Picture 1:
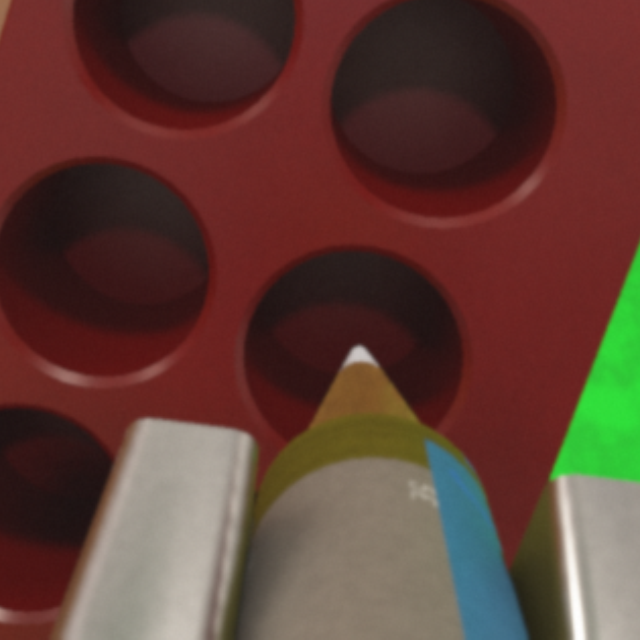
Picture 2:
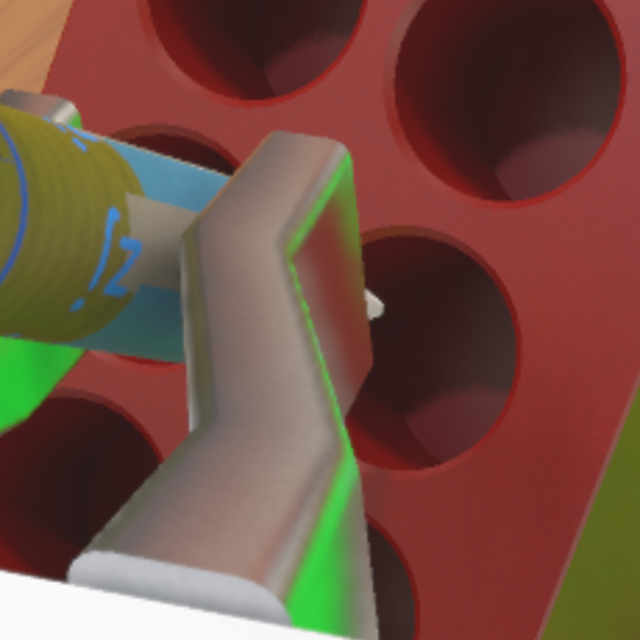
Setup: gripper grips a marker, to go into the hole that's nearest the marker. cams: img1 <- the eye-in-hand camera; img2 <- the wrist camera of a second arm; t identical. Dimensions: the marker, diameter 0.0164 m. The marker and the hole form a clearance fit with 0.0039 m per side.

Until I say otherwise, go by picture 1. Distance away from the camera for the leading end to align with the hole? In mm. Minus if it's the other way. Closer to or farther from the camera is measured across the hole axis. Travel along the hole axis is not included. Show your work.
Picture 1: leading end at [359, 354], hole at [352, 361]
Picture 2: leading end at [375, 308], hole at [401, 352]
Let g be the gap along the axis, d the offset away from picture 1's camera, and s the offset to the right in picture 1
s ≈ 0.7 mm
In picture 1 it looks -0.6 mm out along the axis: 0.32 g + 0.95 d - 0.01 s = -0.6
In picture 2 it looks 3.3 mm out along the axis: 0.36 g - 0.2 d - 0.91 s = 3.3
Solving: g = 8.9 mm, d = -3.6 mm
Answer: 3.6

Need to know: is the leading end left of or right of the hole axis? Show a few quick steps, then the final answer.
Leading end at [359, 354], hole at [352, 361]
Gap along the axis ≈ 8.9 mm
Pushed straight in, it lands at [357, 327]
Its miss has a component of 6.5 px right
Scale that way ≈ 9.18 px/mm
Offset = 6.5 / 9.18 = 0.7 mm
Answer: right

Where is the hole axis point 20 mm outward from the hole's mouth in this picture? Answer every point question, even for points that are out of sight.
[357, 433]

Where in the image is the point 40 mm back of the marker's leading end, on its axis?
[373, 554]

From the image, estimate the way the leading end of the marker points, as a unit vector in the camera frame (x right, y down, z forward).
[0.06, -0.10, 0.99]

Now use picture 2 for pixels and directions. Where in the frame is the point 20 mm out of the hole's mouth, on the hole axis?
[327, 337]

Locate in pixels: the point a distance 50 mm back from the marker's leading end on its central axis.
[149, 256]

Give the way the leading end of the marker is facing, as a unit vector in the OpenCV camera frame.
[0.22, -0.06, 0.97]

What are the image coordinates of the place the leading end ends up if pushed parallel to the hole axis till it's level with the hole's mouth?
[407, 315]
